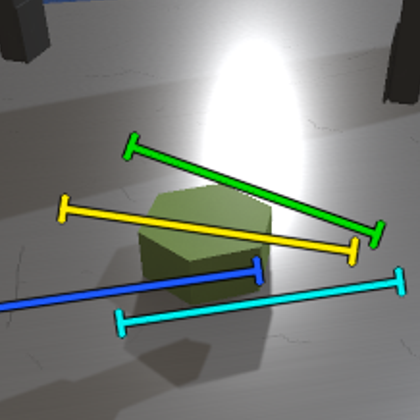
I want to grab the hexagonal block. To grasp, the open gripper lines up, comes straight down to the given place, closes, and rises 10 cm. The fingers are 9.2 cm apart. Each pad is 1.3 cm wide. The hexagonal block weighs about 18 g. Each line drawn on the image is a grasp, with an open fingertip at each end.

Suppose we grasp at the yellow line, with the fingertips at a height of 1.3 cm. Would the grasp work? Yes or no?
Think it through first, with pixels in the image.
Open fingertips: (63, 208) and (353, 251)
Way in: clear.
The fingers overlap it by 0.3 cm from their tips.
Width at the pads: 3.6 cm
Once gripped, the pads press on it head-on.
Weight: about 18 g
Center of mass: (207, 241), 0.1 cm horizontally from the middle of where it's gripped
The pads can hold that.
Answer: Yes
